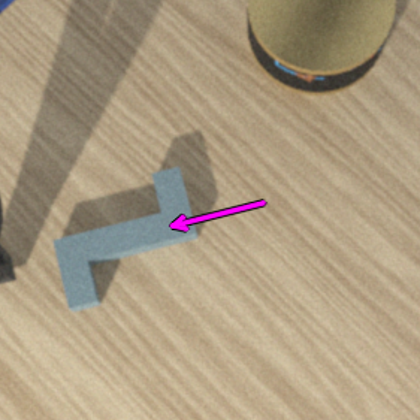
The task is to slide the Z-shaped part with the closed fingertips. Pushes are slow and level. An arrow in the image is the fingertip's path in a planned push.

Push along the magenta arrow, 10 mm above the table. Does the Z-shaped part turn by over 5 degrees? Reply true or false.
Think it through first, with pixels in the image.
The push goes from (263, 202) to (173, 225).
In the image, it goes mostly left.
The center of mass is at (126, 239).
The push's line passes through the center of mass.
Pushing left, through the center of mass, slides it with almost no turn.
Answer: false
